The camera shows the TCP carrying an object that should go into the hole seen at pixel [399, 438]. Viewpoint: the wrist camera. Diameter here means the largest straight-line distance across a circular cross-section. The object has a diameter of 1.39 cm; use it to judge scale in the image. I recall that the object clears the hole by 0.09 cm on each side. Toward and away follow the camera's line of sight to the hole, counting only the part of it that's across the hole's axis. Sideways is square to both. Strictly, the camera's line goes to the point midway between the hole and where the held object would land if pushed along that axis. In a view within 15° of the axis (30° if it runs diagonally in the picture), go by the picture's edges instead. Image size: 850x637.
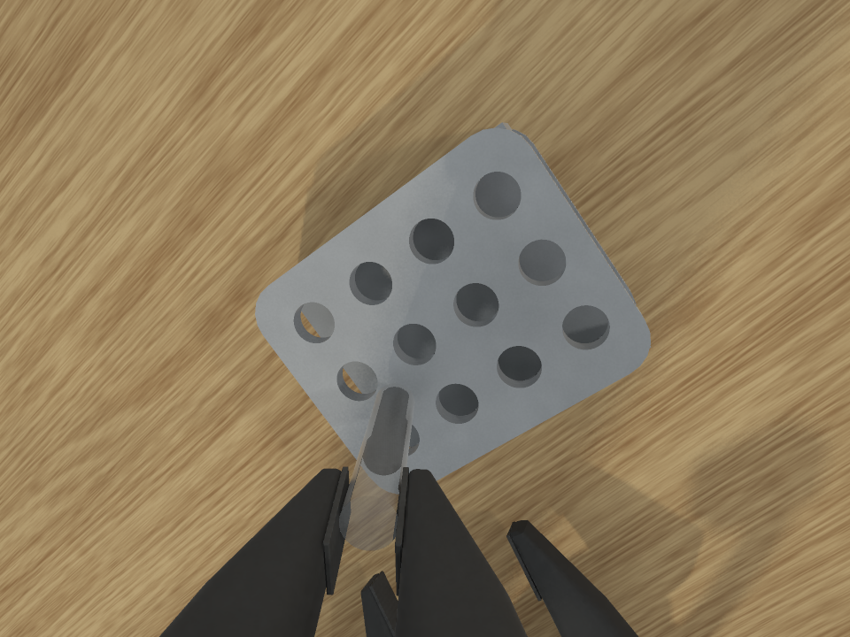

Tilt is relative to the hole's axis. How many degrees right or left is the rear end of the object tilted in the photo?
6° right.
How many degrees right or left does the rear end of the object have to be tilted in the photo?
6° left.
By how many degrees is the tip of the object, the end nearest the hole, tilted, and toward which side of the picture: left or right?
6° to the left
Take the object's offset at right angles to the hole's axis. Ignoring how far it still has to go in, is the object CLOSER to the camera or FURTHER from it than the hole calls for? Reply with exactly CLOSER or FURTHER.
CLOSER
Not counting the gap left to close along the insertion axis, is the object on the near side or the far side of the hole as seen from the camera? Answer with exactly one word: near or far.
near
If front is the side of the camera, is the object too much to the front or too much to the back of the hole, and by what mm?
Too much to the front, 16.8 mm.
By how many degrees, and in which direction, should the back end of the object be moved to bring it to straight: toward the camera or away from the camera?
7°, away from the camera
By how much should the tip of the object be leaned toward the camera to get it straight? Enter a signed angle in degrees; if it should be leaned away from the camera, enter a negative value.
7°
